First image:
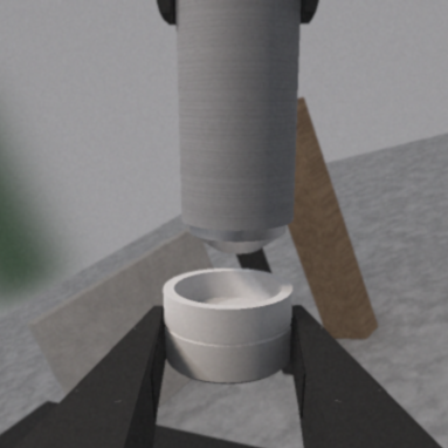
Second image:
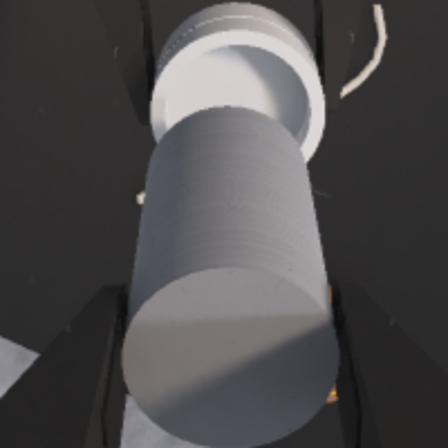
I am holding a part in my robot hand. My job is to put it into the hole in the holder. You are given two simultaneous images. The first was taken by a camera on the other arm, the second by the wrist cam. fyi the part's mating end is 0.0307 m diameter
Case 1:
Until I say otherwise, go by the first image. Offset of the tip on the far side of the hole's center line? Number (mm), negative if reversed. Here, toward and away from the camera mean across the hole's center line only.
7.5
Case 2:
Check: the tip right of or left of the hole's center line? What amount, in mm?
3.0 mm right
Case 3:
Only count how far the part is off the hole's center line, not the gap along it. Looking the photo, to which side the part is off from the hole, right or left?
Right
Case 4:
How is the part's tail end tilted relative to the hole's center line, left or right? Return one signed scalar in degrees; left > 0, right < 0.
0
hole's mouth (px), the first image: [227, 286]
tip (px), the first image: [237, 248]
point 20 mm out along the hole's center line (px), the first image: [227, 223]
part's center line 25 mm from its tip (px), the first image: [237, 168]
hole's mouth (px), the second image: [238, 115]
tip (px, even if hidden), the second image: [227, 163]
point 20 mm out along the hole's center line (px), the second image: [239, 148]
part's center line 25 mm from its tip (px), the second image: [228, 212]
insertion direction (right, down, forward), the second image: [-0.01, -0.47, 0.88]
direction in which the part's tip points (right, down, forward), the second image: [-0.01, -0.47, 0.88]
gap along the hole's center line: 10.5 mm
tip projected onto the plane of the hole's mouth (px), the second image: [226, 146]
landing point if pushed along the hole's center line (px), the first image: [237, 279]
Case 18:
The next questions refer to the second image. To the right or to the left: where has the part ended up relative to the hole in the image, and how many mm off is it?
To the left, 2.8 mm
